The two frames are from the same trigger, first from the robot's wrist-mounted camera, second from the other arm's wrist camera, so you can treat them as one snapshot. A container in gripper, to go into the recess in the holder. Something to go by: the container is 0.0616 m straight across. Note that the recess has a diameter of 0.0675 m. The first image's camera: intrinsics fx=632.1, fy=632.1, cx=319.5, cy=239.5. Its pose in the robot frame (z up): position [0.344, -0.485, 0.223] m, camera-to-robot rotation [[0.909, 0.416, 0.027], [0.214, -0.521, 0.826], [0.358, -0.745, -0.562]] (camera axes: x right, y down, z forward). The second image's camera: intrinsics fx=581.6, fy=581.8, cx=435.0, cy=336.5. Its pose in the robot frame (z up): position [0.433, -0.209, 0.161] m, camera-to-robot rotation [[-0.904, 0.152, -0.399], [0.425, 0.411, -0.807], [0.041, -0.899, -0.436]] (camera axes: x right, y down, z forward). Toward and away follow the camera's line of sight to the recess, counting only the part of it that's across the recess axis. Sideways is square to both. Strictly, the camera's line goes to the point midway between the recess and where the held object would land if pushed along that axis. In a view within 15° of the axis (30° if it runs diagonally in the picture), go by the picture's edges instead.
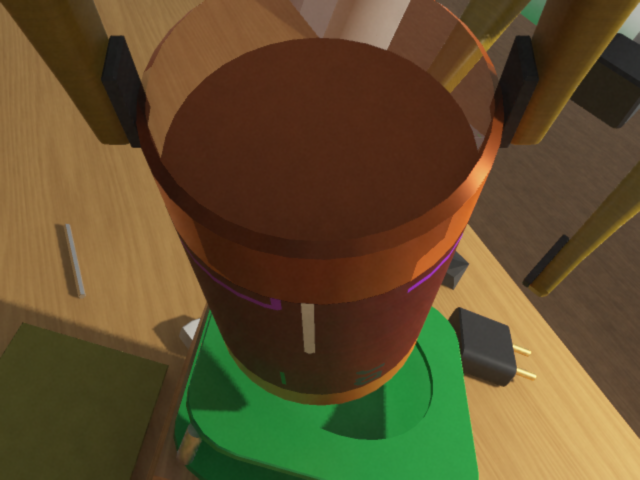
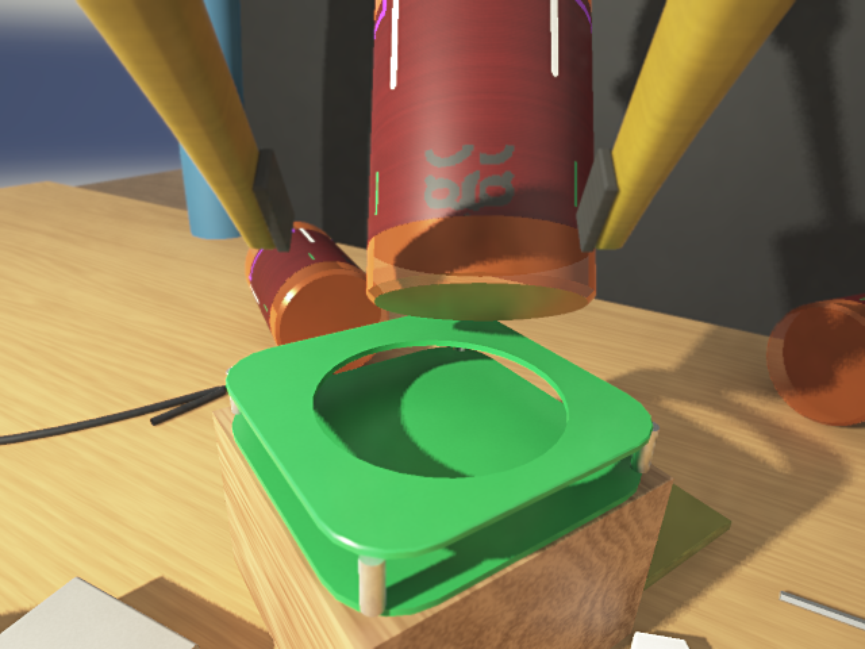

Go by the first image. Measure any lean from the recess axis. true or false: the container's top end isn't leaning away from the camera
true
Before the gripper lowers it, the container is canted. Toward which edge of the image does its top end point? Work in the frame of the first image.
Left
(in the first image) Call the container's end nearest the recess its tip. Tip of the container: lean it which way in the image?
Left
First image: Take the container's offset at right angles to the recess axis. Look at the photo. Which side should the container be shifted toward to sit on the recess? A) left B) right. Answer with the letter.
B
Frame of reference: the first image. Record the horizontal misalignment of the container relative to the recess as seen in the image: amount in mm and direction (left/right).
13.4 mm left
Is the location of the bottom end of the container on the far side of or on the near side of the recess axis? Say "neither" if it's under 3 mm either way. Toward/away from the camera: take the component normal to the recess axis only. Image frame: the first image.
Near side
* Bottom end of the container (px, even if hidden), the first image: (320, 305)
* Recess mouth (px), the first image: (342, 351)
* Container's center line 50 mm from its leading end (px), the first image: (320, 228)
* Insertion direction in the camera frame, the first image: [-0.36, 0.75, 0.56]
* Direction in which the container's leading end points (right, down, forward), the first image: [0.00, 0.46, 0.89]
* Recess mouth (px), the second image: (440, 395)
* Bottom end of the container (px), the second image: (479, 305)
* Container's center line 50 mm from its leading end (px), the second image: (480, 131)
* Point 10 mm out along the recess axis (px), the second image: (442, 363)
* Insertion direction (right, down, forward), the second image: [-0.04, 0.90, 0.44]
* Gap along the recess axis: 21.0 mm
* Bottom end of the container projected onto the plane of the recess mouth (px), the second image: (474, 372)
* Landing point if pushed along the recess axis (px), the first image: (296, 349)
